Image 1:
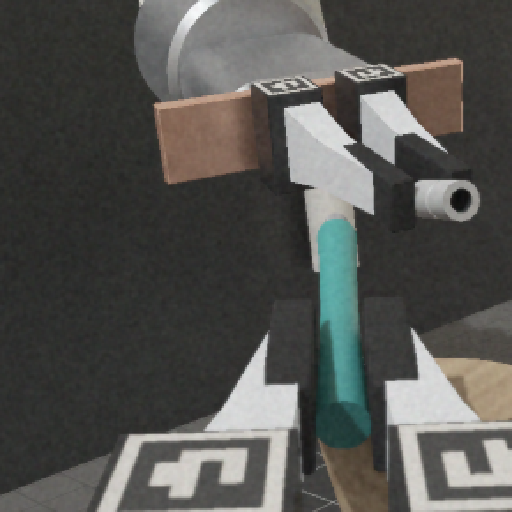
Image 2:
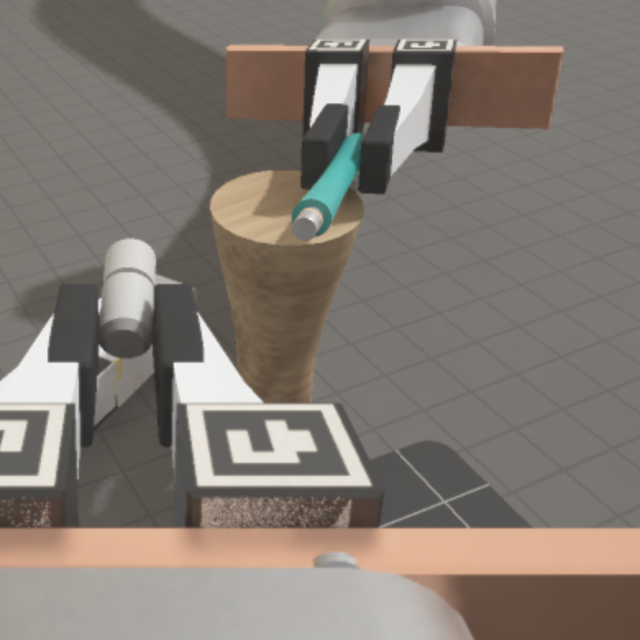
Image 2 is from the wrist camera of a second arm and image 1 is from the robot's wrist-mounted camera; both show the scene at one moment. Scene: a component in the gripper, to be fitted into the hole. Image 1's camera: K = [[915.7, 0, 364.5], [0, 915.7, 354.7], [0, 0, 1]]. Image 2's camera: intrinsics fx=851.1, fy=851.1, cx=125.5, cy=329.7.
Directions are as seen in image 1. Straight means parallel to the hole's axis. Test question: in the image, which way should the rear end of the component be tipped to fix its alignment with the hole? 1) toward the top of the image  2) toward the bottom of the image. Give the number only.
1
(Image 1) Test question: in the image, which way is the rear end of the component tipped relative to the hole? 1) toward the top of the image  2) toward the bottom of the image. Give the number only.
2
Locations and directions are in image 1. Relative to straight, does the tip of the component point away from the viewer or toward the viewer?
away
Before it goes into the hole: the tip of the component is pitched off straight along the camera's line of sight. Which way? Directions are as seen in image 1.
Away from the lens
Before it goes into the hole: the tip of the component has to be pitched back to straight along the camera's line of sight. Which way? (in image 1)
Toward the lens
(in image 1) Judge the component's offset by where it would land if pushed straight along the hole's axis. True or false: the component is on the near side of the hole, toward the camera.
True
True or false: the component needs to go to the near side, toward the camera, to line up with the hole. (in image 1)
False
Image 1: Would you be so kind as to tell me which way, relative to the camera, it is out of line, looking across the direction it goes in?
Toward the camera
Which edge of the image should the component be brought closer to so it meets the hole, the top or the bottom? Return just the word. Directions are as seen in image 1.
top
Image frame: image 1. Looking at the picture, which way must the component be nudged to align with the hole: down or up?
Up
